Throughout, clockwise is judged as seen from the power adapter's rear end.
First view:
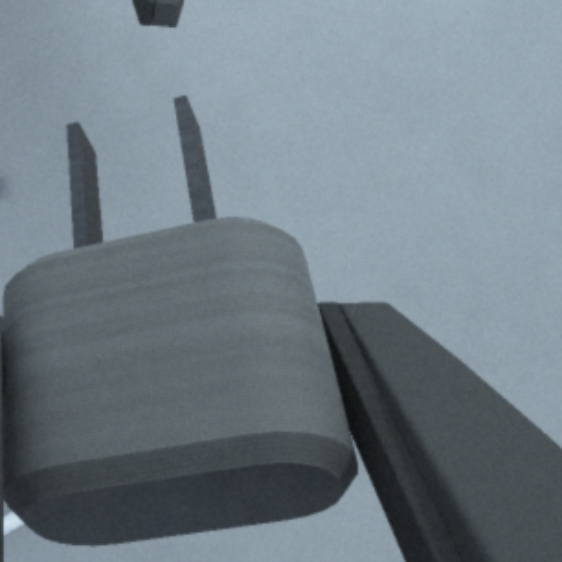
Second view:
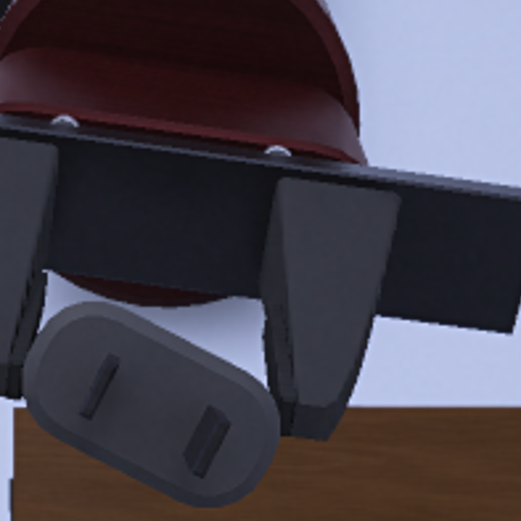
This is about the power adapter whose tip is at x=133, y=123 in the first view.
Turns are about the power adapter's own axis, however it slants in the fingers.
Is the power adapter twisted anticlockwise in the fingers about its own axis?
yes
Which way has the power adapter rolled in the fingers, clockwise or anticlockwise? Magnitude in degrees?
anticlockwise, 19°
